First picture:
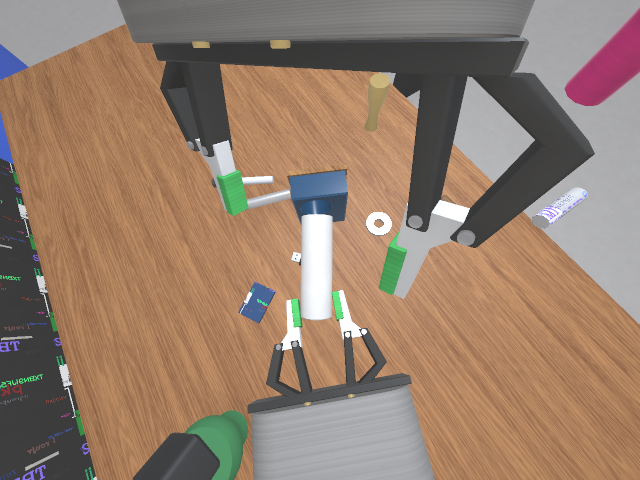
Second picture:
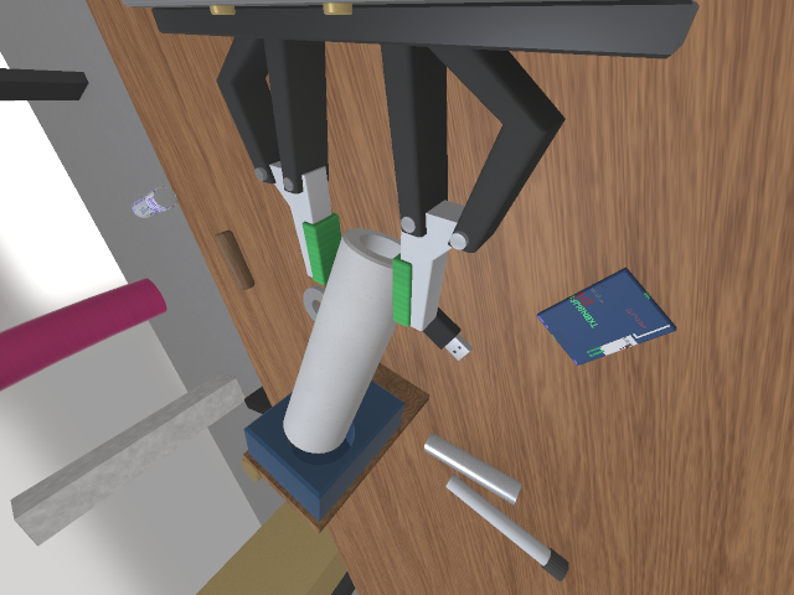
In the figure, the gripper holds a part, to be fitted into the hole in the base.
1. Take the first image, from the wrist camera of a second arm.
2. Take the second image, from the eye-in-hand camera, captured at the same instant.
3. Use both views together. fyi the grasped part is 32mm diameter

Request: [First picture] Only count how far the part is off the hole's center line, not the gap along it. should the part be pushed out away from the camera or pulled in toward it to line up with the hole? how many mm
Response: pushed out away from the camera, 4 mm

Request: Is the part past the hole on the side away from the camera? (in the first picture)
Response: No

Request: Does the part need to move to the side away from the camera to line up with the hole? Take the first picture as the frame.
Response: Yes

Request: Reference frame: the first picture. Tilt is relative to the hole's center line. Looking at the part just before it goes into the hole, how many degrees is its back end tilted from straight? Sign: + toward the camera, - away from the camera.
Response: -14°

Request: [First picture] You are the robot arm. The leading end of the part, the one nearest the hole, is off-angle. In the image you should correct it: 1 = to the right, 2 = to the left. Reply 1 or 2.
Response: 2

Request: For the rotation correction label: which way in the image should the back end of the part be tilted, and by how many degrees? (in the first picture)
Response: Right, 6°
